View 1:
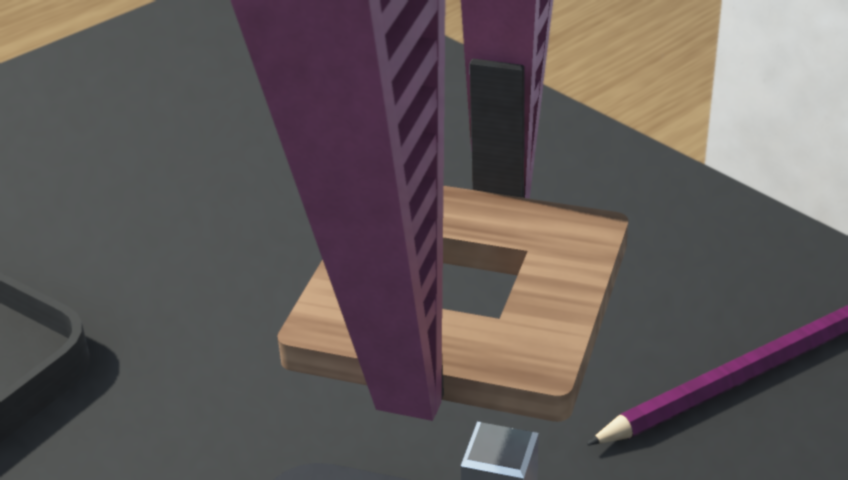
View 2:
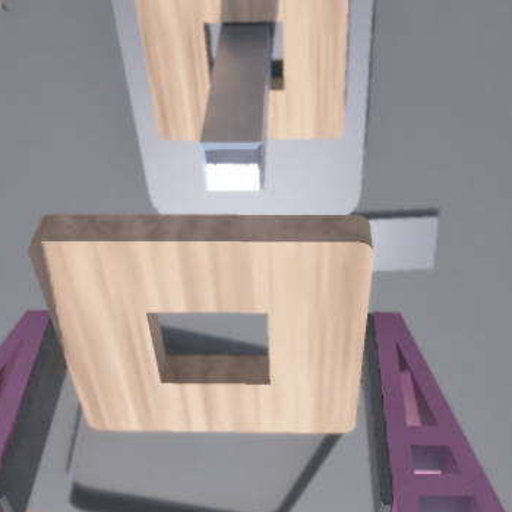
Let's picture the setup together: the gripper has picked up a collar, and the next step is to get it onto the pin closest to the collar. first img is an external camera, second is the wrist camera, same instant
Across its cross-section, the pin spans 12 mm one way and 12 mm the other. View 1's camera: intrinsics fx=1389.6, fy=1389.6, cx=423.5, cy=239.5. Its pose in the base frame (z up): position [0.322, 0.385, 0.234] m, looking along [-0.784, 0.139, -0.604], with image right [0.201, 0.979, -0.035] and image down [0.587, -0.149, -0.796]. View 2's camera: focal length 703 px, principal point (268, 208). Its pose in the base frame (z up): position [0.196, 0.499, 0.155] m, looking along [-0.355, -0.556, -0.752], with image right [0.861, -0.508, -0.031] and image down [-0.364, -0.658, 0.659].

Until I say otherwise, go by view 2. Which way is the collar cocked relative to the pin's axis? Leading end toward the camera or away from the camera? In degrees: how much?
0.2 degrees toward

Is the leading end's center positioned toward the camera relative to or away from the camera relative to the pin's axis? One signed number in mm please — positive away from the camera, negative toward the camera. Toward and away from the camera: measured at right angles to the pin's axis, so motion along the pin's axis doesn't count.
7.3

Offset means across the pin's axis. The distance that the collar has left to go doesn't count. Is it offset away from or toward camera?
Away

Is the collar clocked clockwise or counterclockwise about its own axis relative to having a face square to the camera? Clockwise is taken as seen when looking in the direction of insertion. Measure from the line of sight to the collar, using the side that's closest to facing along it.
counterclockwise

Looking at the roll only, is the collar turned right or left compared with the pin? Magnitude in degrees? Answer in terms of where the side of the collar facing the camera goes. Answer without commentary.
1.0 degrees right

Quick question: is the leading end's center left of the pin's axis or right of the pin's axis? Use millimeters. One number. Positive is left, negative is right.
0.1

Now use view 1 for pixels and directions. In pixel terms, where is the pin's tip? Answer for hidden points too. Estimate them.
(500, 445)

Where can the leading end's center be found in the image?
(461, 301)

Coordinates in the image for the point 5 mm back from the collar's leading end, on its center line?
(461, 279)

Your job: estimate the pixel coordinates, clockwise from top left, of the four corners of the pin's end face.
(480, 422), (532, 432), (520, 470), (466, 459)

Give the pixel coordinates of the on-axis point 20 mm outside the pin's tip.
(499, 366)

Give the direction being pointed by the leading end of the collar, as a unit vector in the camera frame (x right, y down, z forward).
[0.04, 0.79, 0.61]

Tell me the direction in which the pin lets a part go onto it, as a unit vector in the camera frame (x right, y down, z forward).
[0.03, 0.80, 0.60]

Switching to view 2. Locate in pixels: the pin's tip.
(232, 169)

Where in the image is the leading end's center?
(214, 321)

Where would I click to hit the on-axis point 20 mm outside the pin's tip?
(224, 239)

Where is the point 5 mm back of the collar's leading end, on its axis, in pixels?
(211, 345)

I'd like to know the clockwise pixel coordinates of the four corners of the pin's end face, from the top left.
(204, 149), (256, 149), (258, 189), (209, 189)

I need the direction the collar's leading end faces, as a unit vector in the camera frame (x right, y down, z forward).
[0.03, -0.66, 0.75]

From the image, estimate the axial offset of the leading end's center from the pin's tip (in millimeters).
32.6

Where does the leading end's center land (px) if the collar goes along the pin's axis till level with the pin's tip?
(228, 197)

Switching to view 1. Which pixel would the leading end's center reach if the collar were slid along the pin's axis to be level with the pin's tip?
(464, 433)
